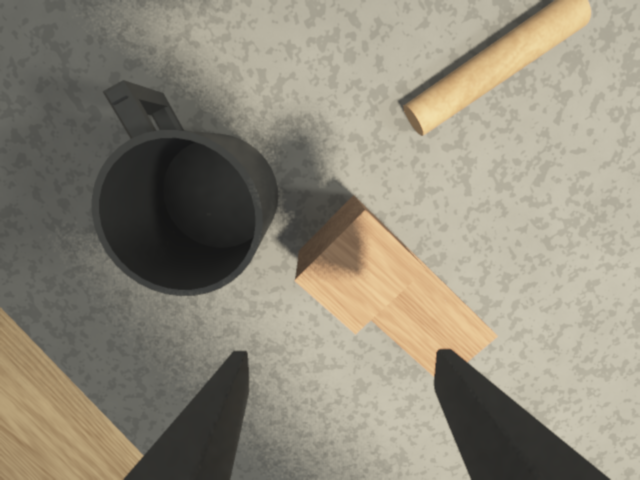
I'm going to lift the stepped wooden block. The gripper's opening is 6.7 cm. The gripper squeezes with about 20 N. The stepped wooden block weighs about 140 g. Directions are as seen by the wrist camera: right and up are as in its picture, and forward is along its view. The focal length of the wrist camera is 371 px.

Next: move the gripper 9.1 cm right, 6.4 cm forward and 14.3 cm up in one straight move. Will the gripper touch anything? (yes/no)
no

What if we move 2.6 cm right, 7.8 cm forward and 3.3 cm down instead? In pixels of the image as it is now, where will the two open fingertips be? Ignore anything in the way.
[321, 378] and [438, 377]

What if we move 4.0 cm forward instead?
[265, 339] and [408, 338]

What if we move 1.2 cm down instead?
[248, 404] and [434, 402]

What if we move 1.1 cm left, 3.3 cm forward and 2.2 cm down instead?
[238, 393] and [387, 392]
